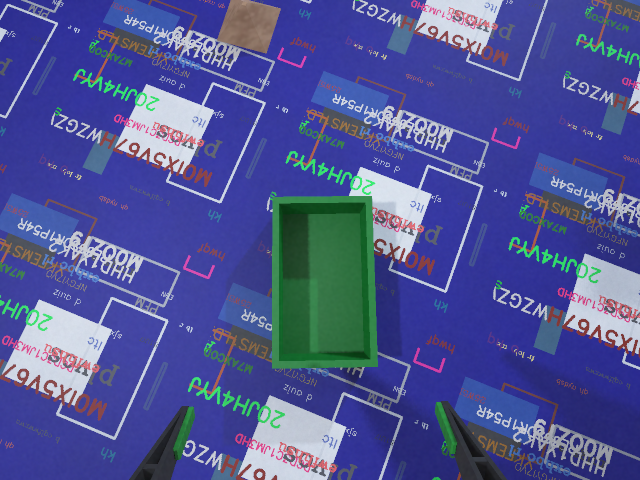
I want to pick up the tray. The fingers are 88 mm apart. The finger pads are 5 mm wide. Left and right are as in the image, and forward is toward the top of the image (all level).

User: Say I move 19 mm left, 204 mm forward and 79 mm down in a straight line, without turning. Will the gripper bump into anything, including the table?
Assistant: No.
